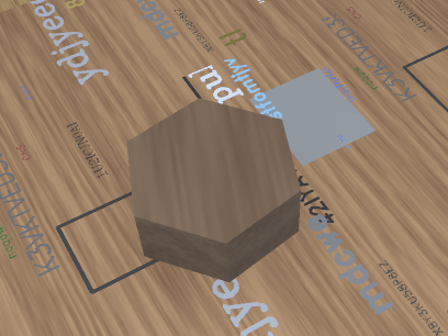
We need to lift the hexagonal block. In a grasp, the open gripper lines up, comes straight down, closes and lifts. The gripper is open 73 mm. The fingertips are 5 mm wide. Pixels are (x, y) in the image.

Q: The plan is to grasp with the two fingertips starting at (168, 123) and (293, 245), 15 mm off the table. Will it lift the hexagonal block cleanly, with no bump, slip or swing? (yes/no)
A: yes
